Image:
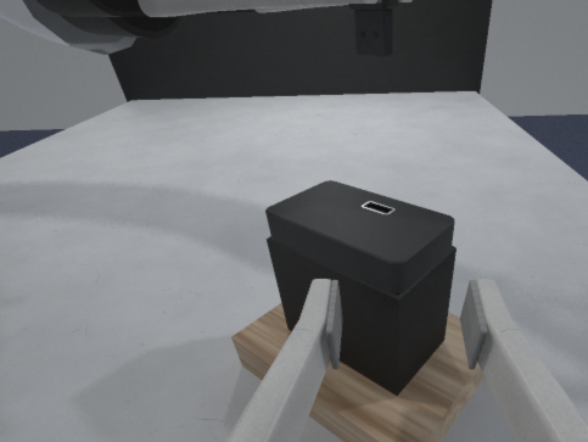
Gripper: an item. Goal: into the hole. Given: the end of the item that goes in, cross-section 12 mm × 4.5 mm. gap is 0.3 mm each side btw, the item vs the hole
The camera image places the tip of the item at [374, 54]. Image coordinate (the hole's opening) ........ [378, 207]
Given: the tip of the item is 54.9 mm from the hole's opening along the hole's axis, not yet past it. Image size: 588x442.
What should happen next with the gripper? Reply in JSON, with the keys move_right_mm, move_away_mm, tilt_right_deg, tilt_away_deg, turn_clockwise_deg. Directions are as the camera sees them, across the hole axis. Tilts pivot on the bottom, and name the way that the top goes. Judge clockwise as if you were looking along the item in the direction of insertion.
{"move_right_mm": 0.1, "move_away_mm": 0.0, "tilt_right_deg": 0, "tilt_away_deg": 0, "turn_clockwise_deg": 0}
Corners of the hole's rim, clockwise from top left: [362, 206], [370, 202], [393, 209], [386, 214]
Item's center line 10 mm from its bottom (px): [373, 17]
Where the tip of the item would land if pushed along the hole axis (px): [377, 207]
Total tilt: 0°
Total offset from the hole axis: 0.1 mm
